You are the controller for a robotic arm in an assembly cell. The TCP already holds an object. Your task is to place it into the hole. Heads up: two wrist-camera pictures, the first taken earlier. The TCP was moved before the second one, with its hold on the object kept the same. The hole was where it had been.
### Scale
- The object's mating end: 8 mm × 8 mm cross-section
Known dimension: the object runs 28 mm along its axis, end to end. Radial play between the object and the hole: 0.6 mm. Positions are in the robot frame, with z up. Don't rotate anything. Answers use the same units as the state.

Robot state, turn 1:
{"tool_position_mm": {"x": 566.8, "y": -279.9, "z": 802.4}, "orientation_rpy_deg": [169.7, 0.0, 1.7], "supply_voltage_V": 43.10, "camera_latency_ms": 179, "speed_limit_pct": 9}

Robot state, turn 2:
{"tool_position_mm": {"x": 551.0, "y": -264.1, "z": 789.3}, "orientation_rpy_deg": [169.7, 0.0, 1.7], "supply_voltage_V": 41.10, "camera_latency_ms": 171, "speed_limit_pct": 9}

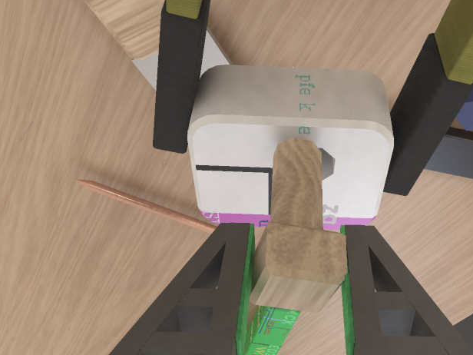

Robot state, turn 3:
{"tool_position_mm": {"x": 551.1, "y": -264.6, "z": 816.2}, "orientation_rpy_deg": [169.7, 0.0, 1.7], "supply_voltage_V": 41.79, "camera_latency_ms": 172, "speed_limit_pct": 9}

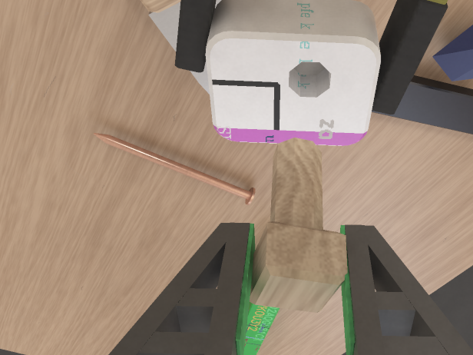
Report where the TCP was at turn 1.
{"x": 566.8, "y": -279.9, "z": 802.4}

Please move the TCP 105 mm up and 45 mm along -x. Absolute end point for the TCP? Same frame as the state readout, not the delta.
{"x": 506.1, "y": -264.6, "z": 921.2}
